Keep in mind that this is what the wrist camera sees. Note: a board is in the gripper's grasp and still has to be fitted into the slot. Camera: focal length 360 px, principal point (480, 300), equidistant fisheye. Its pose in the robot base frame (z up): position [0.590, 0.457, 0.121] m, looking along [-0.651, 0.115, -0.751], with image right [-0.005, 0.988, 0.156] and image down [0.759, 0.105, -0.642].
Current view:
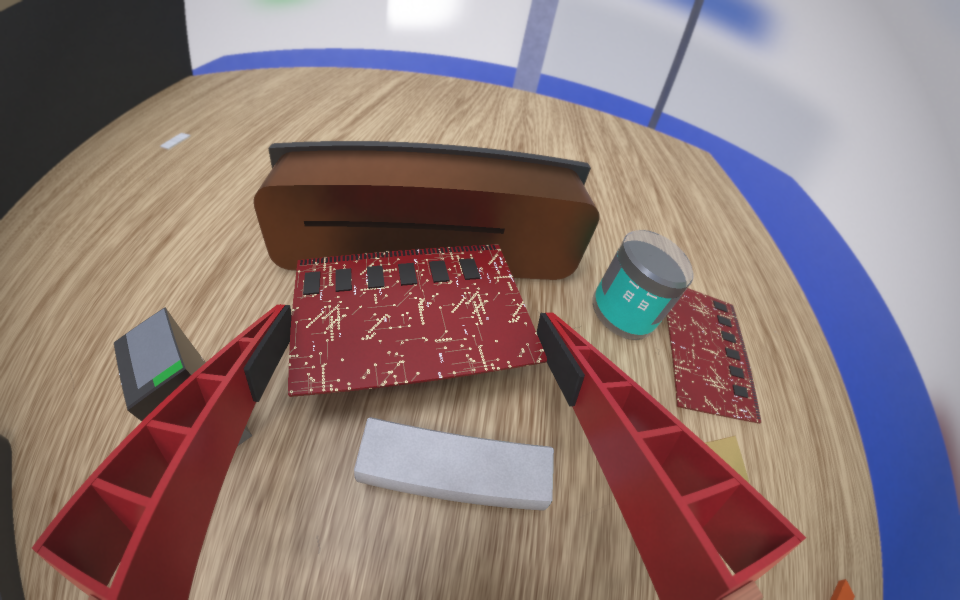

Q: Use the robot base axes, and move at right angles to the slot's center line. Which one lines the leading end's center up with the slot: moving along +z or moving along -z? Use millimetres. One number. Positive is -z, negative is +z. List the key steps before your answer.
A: Move right ≈ 0.2 mm, along [-0.10, 0.99, -0.07]
Move farther from the camera ≈ -6.8 mm, along [0.01, -0.07, -1.00]
z: 0.2 × -0.07 + -6.8 × -1.0 = 6.8 mm
Final answer: -6.8
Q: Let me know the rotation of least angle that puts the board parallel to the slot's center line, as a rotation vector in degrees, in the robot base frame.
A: [0, 0, -10]
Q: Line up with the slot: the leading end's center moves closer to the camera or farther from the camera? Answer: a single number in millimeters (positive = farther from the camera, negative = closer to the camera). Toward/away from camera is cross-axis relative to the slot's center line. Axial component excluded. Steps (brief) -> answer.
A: Leading end at (400, 251), slot at (403, 225)
Gap along the axis ≈ 11.1 mm
Pushed straight in, it lands at (401, 236)
Its miss has a component of 10.9 px farther from the camera
Scale that way ≈ 1.6 px/mm
Offset = 10.9 / 1.6 = 6.8 mm
Final answer: -6.8
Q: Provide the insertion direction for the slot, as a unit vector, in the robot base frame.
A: [-1.00, -0.10, 0.00]
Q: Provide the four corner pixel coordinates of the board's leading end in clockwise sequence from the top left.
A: (302, 259), (493, 244), (492, 246), (303, 261)
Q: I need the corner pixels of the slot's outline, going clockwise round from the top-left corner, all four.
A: (305, 220), (503, 228), (501, 233), (306, 226)
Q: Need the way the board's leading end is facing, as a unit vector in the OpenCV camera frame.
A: [-0.25, -0.76, 0.60]
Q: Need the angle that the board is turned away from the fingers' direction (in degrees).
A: 26
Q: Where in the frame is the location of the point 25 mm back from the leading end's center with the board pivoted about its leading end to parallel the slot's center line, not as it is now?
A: (396, 291)
